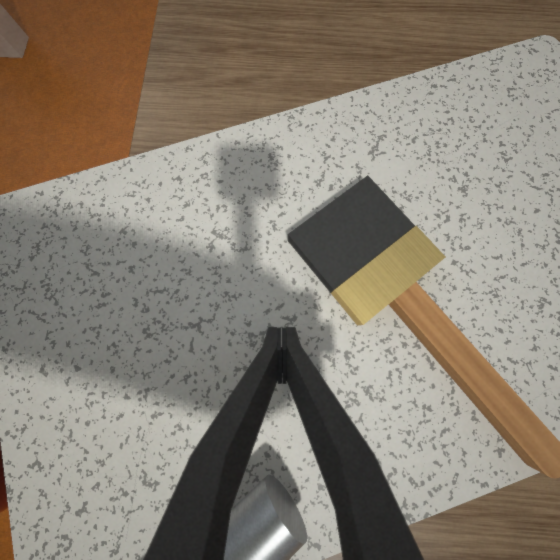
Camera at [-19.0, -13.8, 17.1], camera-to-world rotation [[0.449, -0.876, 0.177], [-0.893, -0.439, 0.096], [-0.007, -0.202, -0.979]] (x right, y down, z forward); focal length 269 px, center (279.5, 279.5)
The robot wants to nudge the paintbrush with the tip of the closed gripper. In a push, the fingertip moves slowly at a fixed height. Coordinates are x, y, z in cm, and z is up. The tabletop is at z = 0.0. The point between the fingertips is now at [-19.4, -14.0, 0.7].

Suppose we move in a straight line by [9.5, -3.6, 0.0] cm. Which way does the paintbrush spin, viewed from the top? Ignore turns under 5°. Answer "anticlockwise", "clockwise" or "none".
clockwise

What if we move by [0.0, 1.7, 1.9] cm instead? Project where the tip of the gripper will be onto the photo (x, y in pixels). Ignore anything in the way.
[253, 329]
